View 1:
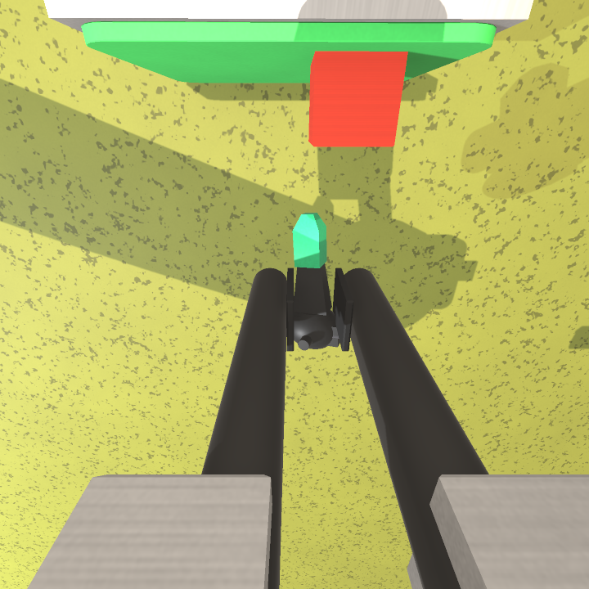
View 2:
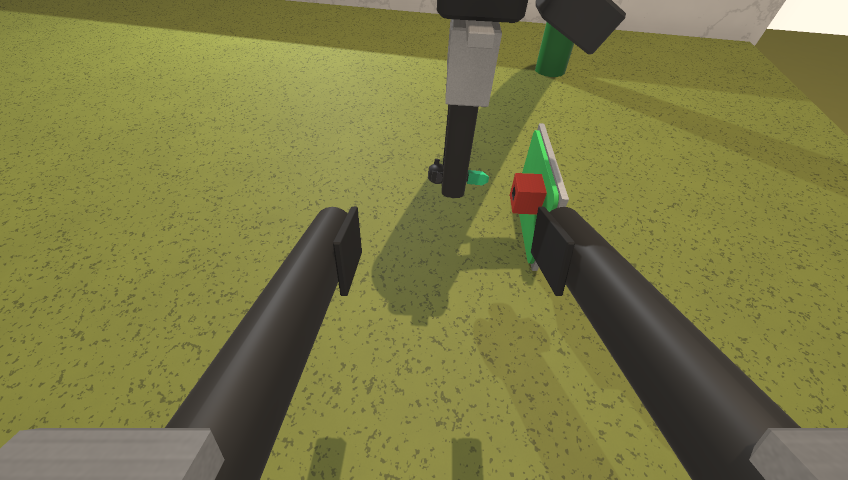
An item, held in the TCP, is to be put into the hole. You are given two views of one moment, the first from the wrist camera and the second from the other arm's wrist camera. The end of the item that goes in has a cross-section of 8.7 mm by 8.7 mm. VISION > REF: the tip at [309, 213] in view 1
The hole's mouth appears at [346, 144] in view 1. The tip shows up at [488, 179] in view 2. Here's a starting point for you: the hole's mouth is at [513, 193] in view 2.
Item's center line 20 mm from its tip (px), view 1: [311, 273]
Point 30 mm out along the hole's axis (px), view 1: [339, 241]
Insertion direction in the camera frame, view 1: [0.00, -0.87, -0.49]
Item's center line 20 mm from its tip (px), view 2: [463, 176]
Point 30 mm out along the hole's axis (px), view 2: [474, 191]
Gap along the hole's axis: 20 mm
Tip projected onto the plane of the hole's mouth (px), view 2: [513, 180]
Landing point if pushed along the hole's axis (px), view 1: [311, 145]

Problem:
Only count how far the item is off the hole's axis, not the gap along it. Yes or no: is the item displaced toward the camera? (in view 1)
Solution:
Yes

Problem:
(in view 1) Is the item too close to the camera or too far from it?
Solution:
Too close

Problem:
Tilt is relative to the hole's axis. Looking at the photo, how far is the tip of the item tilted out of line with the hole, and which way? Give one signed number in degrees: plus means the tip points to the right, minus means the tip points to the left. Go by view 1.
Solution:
-4°

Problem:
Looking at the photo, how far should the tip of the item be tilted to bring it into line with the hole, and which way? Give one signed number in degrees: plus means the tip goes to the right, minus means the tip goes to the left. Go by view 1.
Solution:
4°

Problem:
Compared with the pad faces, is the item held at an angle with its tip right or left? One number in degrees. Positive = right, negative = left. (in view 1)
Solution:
-3

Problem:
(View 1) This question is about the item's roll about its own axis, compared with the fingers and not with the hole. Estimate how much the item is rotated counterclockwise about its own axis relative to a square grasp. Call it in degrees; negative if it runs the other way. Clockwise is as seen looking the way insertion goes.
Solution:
21

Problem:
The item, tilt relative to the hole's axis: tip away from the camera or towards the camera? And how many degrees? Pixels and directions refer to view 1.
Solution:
6° away

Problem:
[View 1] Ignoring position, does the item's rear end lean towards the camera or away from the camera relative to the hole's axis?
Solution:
Towards

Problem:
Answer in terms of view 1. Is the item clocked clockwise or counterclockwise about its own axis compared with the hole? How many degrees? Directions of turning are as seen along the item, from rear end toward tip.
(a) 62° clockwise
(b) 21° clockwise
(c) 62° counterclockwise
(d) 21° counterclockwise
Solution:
d

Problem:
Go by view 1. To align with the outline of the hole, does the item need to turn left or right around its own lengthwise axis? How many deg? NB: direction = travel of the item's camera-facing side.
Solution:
21° right
